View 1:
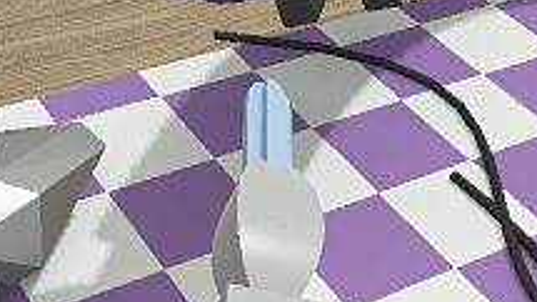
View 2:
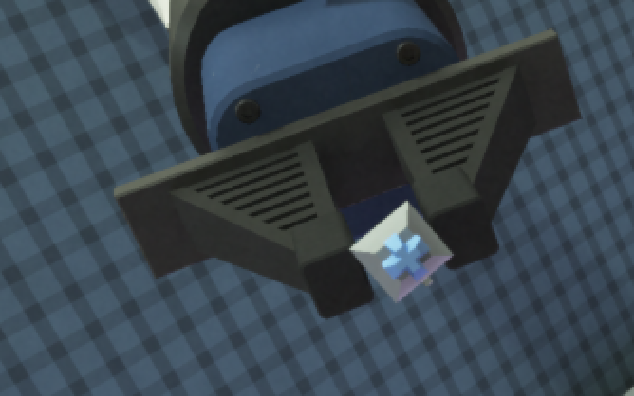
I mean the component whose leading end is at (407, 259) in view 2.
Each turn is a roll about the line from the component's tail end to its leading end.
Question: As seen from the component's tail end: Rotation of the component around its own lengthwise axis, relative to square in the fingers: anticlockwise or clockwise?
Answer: Clockwise
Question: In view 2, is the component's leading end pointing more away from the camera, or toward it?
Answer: Toward
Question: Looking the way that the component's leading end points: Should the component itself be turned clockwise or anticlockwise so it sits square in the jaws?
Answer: Anticlockwise
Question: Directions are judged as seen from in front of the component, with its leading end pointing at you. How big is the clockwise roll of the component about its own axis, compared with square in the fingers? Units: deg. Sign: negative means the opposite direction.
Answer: -19
